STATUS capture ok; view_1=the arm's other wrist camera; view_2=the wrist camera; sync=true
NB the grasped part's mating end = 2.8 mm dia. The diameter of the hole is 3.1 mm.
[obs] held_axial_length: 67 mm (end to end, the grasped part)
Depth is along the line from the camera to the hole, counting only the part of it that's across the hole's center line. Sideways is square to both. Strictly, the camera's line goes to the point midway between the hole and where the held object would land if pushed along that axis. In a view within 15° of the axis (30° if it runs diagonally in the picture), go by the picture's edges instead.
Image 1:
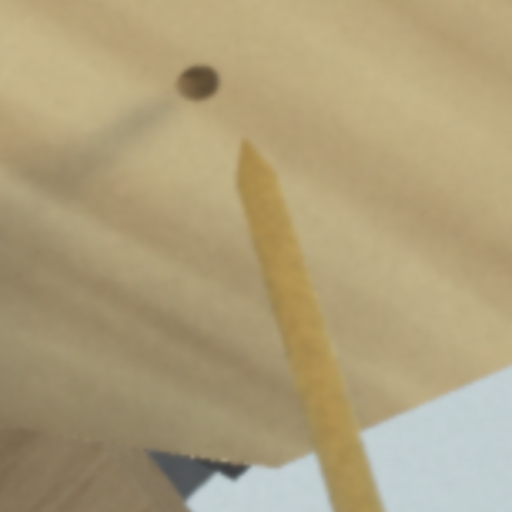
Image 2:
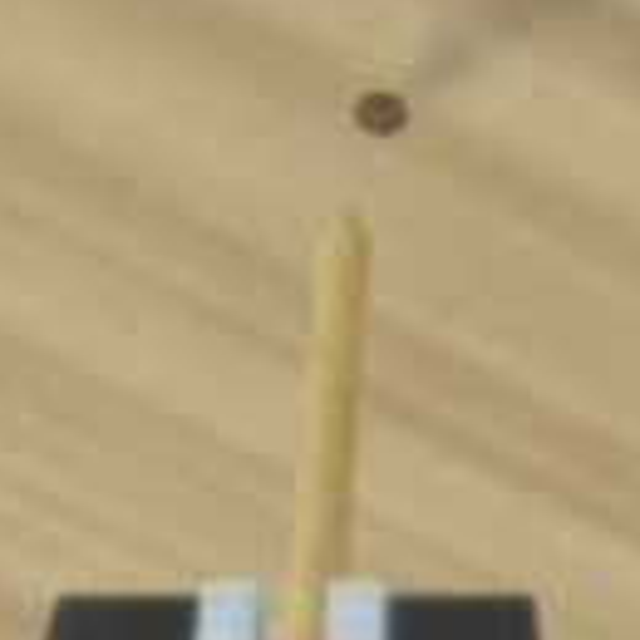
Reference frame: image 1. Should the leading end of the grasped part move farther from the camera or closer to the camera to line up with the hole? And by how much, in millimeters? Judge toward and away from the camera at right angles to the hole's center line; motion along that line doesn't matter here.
0 mm
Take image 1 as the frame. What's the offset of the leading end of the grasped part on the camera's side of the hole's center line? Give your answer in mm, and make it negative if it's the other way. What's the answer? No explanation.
0
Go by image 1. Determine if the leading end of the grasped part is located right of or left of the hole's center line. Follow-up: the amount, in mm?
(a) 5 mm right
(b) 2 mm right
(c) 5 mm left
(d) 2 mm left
b
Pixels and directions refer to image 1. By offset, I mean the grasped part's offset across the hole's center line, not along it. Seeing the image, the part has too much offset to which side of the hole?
The right
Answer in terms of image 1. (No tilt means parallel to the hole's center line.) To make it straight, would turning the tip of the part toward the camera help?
No
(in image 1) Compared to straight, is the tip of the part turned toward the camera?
Yes
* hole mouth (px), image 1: [198, 83]
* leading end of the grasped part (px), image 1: [244, 139]
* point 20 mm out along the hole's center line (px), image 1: [257, 260]
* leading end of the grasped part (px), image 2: [348, 206]
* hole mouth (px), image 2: [381, 114]
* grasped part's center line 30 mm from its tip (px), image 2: [321, 544]
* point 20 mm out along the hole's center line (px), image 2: [368, 332]
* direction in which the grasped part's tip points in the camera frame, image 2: [0.01, -0.66, 0.75]
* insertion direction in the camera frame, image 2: [0.01, -0.71, 0.71]
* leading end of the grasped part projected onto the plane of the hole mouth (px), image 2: [354, 124]
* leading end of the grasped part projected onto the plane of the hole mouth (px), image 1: [221, 75]
